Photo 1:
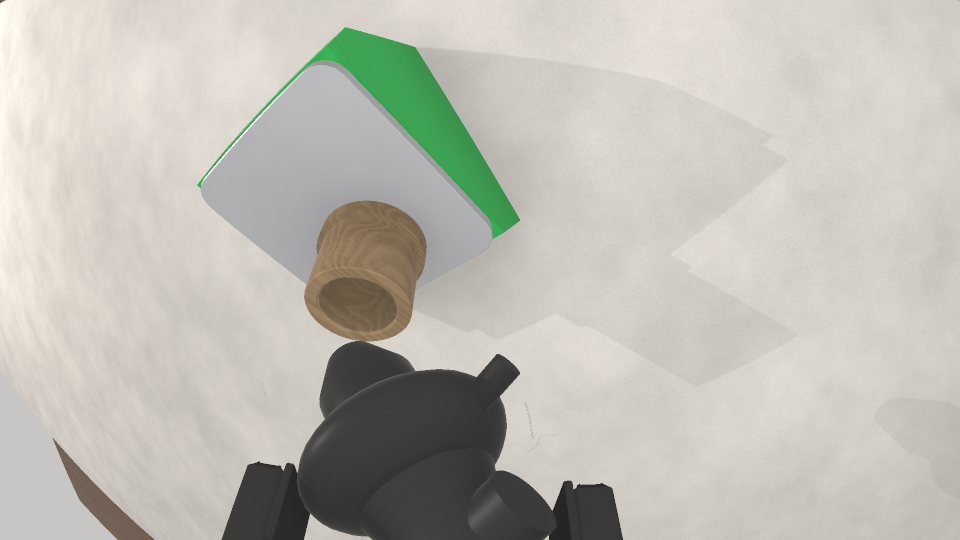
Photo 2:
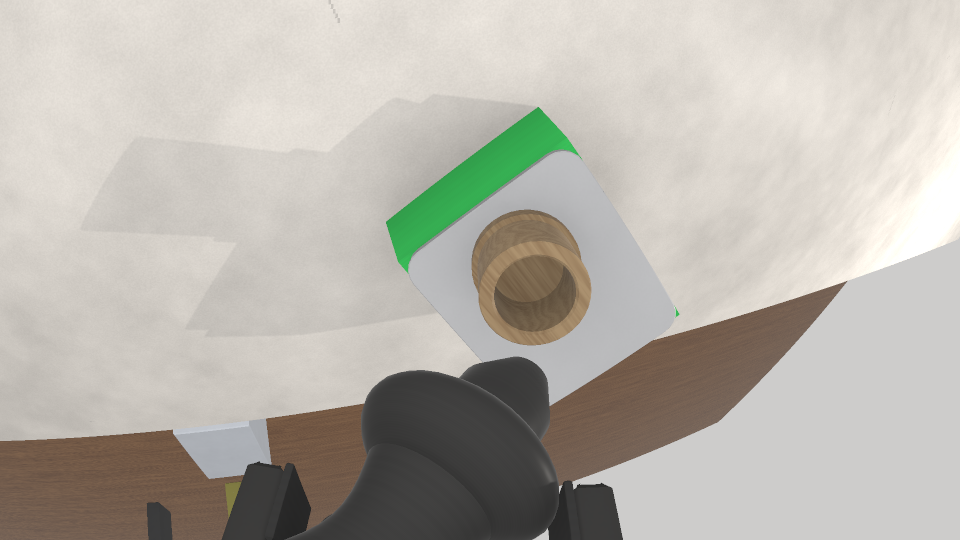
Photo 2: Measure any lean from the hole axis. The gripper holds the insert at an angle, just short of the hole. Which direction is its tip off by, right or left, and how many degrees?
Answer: Right, 32 degrees
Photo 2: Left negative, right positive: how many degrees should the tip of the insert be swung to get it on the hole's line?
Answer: -32°
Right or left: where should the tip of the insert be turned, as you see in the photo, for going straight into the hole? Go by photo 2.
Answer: left
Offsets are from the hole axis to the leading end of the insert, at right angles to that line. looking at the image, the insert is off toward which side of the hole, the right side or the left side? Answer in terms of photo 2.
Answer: the left side
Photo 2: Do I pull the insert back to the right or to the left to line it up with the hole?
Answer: right
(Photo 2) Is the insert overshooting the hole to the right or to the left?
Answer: left
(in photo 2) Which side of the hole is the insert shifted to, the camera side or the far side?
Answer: The far side, 8.9 mm.
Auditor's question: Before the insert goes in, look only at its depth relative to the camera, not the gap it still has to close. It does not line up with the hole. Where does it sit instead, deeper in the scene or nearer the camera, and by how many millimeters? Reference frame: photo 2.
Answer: Deeper in the scene, 8.9 mm
